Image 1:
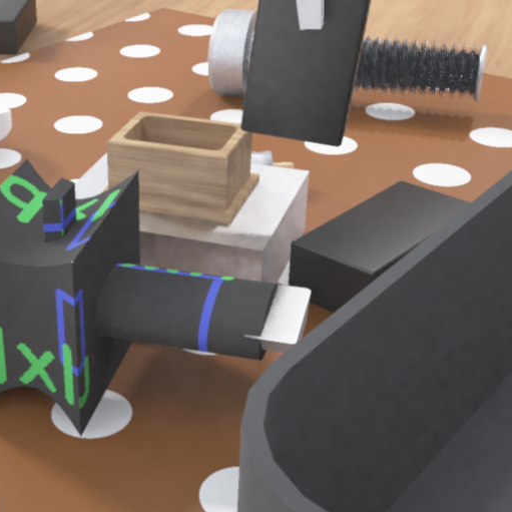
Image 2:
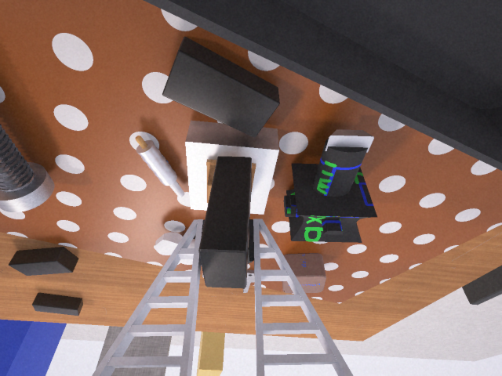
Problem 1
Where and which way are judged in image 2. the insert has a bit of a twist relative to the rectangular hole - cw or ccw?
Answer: ccw

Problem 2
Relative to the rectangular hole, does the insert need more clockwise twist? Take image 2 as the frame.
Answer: Yes.

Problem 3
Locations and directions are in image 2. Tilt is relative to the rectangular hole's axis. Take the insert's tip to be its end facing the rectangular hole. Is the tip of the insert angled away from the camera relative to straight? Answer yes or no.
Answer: yes

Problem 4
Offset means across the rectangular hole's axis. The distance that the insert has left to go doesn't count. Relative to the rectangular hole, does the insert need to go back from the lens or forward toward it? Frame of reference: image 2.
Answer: Back from the lens, 28.8 mm.

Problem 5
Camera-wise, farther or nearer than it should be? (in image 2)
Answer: Nearer

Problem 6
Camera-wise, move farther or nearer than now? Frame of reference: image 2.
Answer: Farther

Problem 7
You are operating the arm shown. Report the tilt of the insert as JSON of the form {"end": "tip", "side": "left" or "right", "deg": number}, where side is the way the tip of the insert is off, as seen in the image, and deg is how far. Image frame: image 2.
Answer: {"end": "tip", "side": "right", "deg": 2}

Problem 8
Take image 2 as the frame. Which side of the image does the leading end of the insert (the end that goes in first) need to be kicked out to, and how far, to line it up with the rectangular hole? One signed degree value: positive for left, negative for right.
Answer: 2°

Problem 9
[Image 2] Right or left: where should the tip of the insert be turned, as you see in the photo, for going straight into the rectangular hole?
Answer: left

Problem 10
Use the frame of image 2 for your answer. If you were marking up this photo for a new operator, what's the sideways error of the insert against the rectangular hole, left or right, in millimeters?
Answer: Right, 2.5 mm

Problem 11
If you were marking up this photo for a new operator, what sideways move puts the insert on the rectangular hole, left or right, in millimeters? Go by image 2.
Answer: Left, 2.5 mm

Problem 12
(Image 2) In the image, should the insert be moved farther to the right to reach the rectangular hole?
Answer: No
